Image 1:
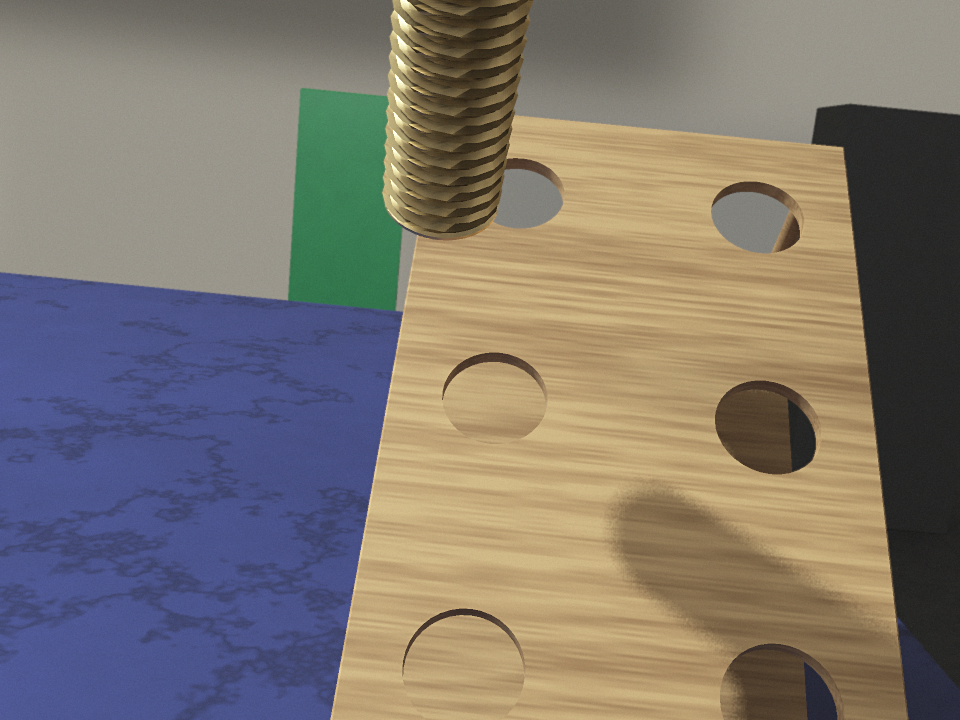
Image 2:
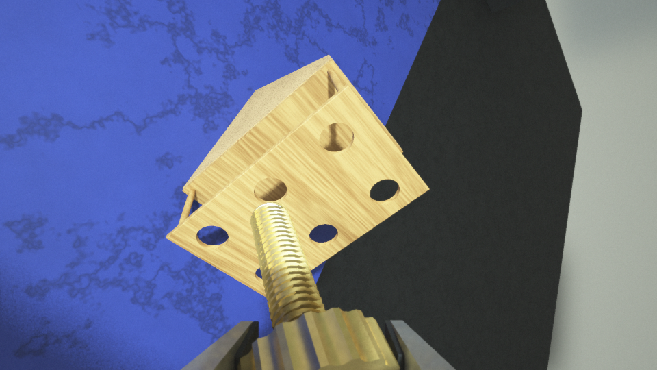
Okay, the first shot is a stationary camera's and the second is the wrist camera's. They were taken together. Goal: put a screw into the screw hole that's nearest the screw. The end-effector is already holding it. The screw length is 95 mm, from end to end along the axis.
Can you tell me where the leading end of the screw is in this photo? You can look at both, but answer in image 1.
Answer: (441, 203)
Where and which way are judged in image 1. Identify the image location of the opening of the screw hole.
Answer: (495, 397)
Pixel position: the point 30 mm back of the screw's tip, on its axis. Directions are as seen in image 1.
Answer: (457, 46)
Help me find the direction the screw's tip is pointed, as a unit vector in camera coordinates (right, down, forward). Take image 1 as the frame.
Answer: [-0.11, 0.65, 0.76]
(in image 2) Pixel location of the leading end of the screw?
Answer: (269, 217)
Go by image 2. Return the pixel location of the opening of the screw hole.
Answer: (270, 191)
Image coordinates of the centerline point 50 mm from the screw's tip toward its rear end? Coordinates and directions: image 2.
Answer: (291, 292)
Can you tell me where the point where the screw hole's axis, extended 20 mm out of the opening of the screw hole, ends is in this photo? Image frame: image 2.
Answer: (271, 210)
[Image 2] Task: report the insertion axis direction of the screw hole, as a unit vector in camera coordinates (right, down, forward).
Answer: [-0.15, -0.55, 0.82]
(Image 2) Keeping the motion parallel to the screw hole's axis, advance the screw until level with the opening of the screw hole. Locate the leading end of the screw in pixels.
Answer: (268, 170)
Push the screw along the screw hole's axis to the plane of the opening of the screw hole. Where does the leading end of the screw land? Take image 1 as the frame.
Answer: (442, 348)
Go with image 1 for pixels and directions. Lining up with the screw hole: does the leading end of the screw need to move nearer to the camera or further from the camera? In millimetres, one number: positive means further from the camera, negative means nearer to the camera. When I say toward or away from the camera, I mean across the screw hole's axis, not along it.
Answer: -11.0
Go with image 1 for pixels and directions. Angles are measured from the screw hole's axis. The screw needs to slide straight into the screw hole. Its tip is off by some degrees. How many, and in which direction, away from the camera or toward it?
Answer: 8.4 degrees, toward the camera.
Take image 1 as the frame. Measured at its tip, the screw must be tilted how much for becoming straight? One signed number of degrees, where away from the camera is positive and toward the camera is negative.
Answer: +8.4°
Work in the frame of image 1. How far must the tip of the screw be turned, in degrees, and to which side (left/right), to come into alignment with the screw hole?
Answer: 4.4 degrees, right
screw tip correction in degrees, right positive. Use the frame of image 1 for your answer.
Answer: 4.4
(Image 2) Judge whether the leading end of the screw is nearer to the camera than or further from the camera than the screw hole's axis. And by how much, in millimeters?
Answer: nearer, 15.6 mm
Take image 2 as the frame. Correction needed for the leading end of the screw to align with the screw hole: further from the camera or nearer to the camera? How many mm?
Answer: further, 15.6 mm
